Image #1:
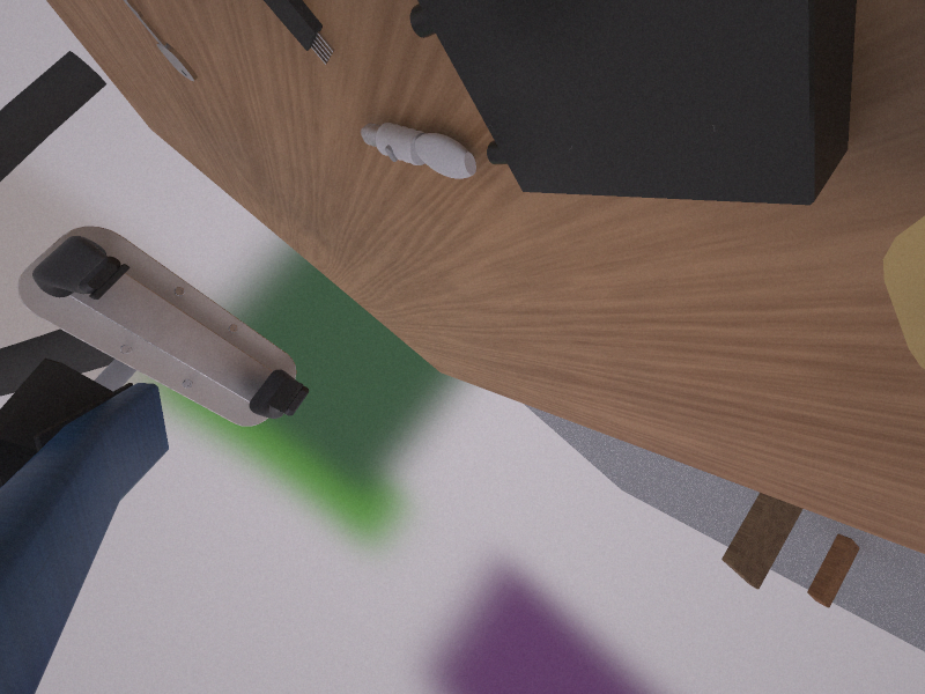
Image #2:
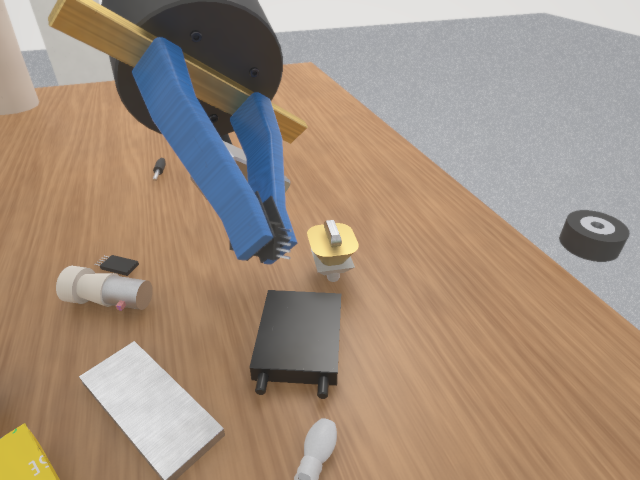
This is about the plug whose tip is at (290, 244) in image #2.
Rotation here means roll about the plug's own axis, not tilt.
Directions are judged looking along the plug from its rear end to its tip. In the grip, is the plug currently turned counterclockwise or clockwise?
clockwise

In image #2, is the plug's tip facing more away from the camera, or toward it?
toward

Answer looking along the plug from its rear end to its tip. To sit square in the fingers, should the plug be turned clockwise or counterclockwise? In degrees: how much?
counterclockwise, 16°

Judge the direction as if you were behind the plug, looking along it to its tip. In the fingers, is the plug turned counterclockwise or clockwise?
clockwise
